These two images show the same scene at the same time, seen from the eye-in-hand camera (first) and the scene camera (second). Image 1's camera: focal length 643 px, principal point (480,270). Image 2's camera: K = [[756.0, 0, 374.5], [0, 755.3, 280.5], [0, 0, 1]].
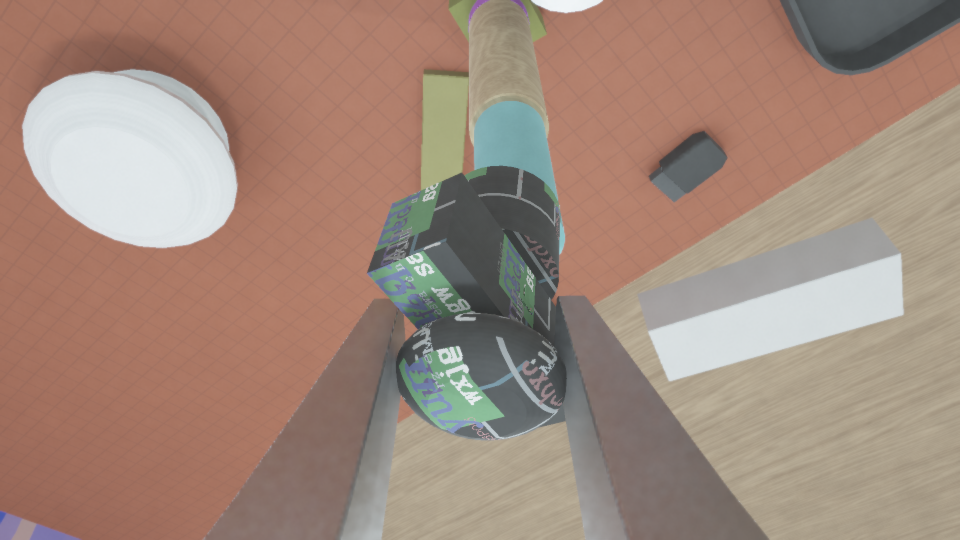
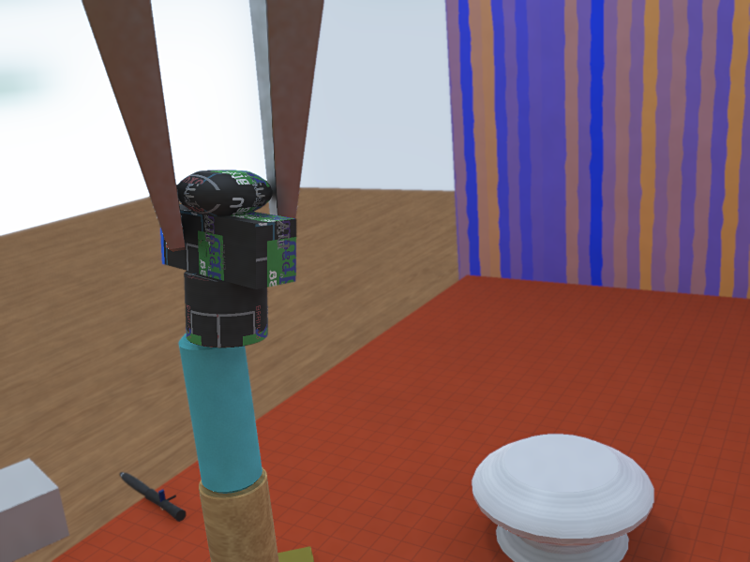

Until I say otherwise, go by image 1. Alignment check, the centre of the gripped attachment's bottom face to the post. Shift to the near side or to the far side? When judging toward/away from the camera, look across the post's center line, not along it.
far side
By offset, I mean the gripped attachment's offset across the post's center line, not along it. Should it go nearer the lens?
No
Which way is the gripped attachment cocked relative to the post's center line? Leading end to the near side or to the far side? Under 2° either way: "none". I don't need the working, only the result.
none
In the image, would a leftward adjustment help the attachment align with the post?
No
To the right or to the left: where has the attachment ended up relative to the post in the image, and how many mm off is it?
To the left, 4.3 mm
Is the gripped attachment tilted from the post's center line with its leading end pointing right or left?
right
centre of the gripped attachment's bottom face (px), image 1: (501,213)
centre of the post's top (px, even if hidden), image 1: (520,246)
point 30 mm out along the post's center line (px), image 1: (528,323)
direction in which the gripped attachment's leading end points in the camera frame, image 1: [0.10, -0.68, 0.73]
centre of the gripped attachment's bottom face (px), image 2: (227,335)
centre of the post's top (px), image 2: (210,333)
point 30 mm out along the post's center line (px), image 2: (199,259)
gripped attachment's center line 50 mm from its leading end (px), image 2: (224,203)
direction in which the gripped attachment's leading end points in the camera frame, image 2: [-0.02, 0.97, 0.22]
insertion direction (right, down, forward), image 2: [0.08, 0.95, 0.29]
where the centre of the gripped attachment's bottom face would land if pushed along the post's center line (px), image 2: (228,341)
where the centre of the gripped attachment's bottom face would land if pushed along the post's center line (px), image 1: (501,208)
